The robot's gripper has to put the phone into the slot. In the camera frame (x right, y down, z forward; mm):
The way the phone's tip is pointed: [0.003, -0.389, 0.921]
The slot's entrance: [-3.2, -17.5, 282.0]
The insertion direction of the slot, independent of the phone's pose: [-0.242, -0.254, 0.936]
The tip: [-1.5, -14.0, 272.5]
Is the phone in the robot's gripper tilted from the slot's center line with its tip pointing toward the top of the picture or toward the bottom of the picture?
up
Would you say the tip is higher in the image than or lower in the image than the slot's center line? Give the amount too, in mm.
lower, 1 mm
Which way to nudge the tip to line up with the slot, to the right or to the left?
right
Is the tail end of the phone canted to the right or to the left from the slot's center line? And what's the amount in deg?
left, 14°
